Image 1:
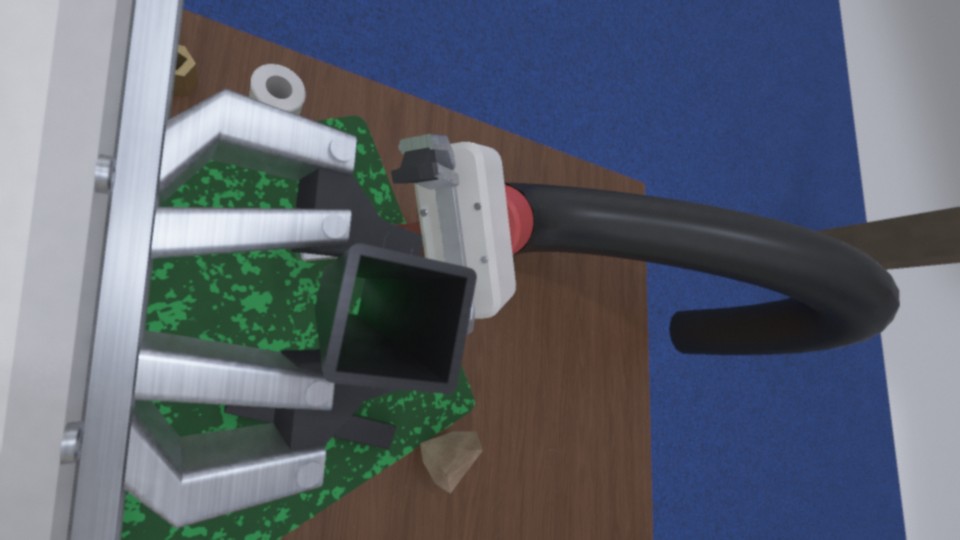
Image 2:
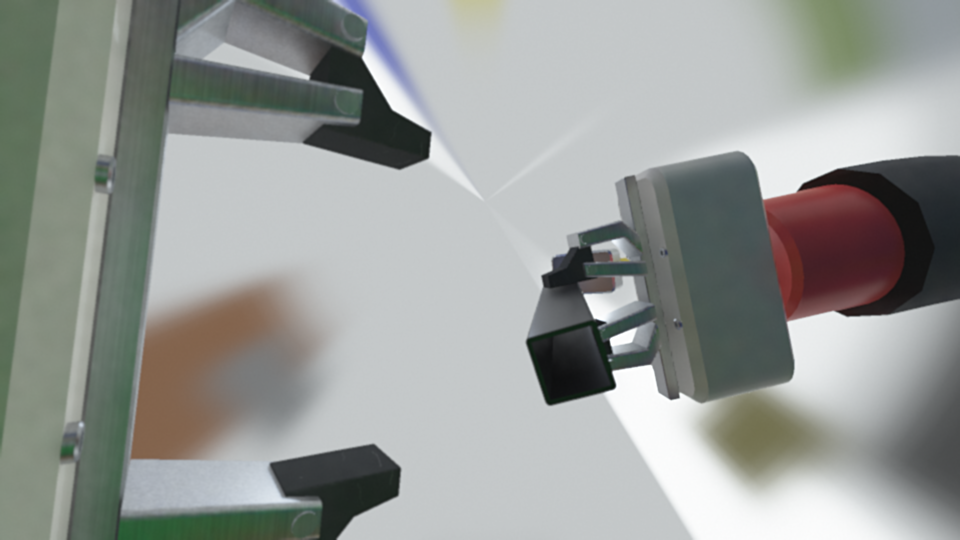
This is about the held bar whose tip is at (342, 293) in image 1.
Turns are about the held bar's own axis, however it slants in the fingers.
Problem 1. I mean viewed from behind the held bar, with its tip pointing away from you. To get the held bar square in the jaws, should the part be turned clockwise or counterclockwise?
counterclockwise
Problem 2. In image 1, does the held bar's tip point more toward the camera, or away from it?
away
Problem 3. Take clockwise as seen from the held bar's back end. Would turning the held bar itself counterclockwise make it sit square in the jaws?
yes
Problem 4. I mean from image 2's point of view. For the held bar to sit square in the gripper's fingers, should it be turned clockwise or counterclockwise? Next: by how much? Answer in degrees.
clockwise, 6°
